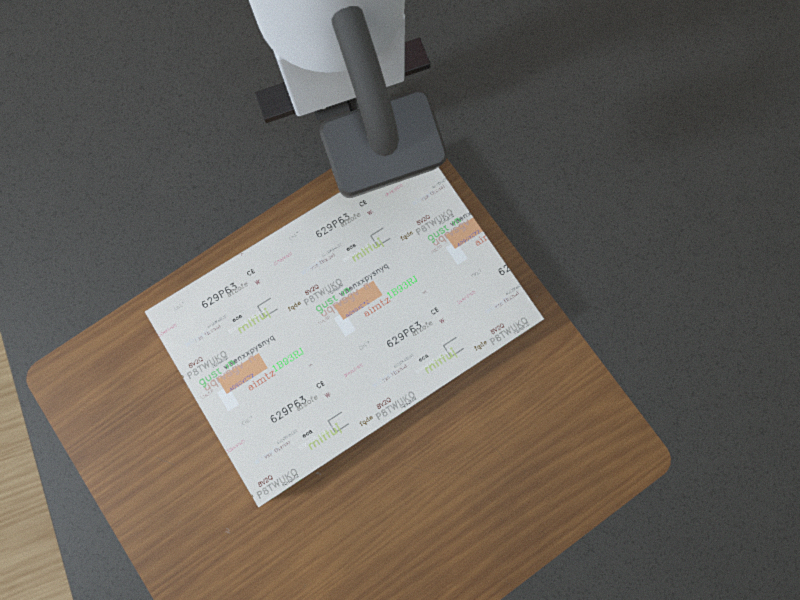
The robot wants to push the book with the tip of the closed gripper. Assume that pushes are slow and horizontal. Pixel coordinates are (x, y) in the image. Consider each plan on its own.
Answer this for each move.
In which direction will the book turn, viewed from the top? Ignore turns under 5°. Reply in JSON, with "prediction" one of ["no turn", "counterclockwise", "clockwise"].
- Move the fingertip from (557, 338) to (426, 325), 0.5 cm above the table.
{"prediction": "counterclockwise"}
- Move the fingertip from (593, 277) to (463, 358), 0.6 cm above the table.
{"prediction": "clockwise"}
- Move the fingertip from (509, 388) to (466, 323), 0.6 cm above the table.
{"prediction": "counterclockwise"}
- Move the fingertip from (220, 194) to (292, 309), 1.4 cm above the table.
{"prediction": "counterclockwise"}
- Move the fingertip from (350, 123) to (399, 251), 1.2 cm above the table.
{"prediction": "clockwise"}
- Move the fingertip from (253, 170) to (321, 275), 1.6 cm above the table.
{"prediction": "no turn"}
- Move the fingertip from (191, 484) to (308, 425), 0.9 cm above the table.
{"prediction": "counterclockwise"}
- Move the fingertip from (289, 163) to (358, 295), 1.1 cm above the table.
{"prediction": "clockwise"}
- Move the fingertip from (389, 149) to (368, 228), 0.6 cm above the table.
{"prediction": "clockwise"}
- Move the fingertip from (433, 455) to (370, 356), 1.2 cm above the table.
{"prediction": "no turn"}
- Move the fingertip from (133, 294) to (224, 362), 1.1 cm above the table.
{"prediction": "counterclockwise"}
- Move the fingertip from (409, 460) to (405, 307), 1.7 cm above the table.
{"prediction": "counterclockwise"}
